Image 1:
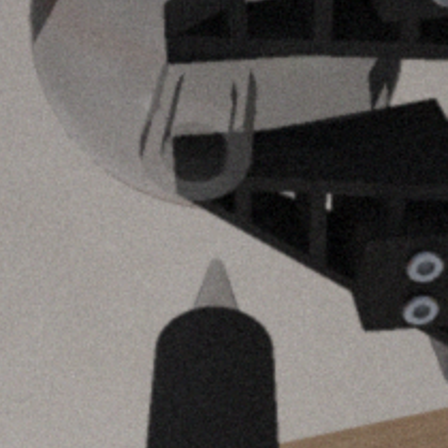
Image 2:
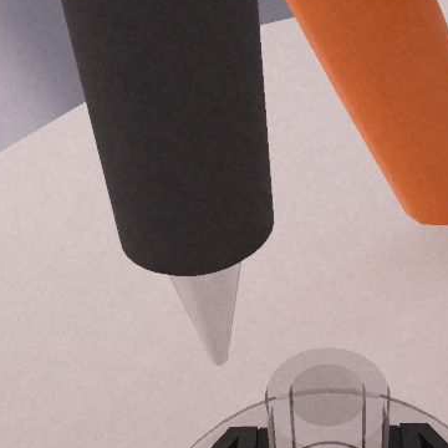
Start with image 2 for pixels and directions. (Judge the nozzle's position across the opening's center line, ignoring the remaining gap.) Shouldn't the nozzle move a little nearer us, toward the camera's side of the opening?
No
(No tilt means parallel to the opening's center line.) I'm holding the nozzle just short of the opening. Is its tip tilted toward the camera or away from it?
Away from the camera.
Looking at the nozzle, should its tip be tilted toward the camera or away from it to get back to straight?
toward
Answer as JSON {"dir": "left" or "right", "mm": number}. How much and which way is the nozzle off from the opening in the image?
{"dir": "left", "mm": 12}
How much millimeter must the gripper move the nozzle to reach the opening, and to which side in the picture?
12 mm to the right
